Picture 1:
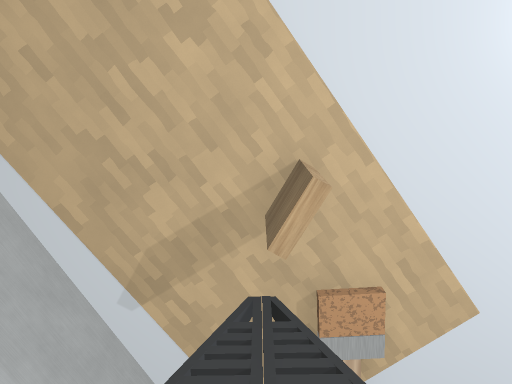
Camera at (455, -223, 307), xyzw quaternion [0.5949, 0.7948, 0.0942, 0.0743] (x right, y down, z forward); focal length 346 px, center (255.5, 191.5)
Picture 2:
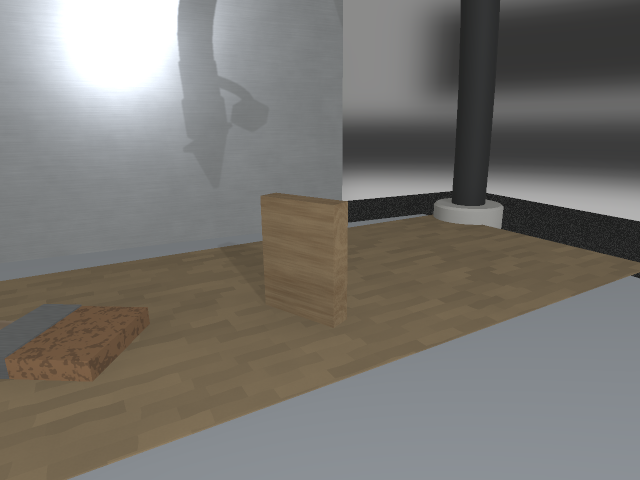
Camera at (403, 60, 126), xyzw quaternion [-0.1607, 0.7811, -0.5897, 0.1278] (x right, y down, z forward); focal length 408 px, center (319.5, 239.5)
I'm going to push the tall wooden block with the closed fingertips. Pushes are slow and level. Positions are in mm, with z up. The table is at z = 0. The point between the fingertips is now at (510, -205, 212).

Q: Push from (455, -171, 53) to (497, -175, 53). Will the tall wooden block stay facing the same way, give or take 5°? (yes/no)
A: yes
